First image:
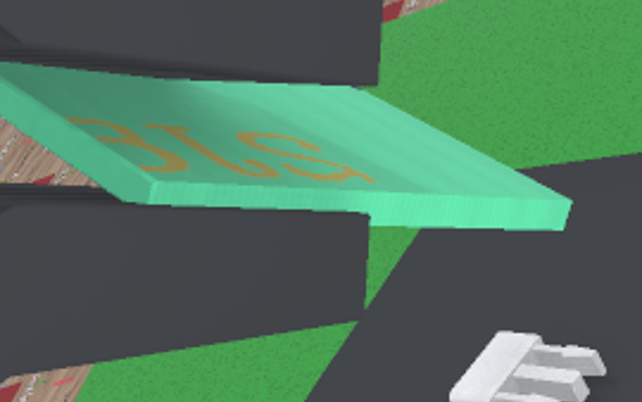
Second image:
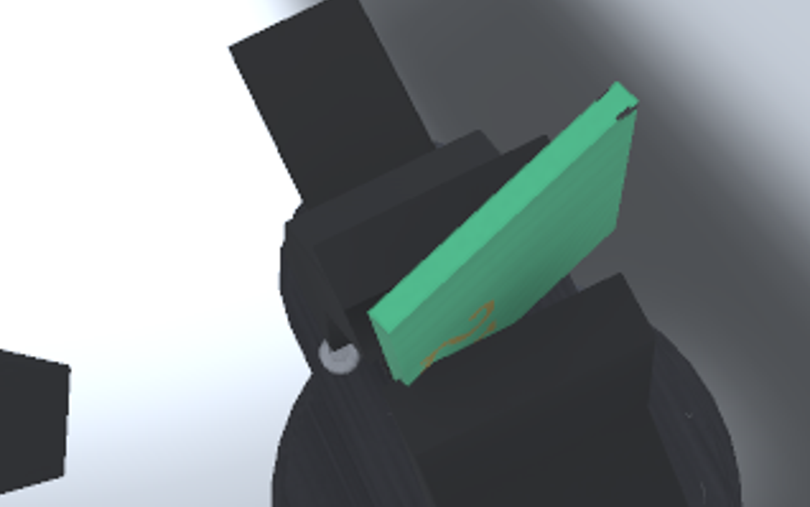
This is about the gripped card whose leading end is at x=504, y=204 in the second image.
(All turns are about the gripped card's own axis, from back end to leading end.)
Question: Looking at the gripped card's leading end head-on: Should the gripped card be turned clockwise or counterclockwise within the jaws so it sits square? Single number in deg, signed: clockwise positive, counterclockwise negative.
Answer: 18

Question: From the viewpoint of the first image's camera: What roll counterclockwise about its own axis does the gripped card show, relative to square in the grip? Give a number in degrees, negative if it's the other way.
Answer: -18
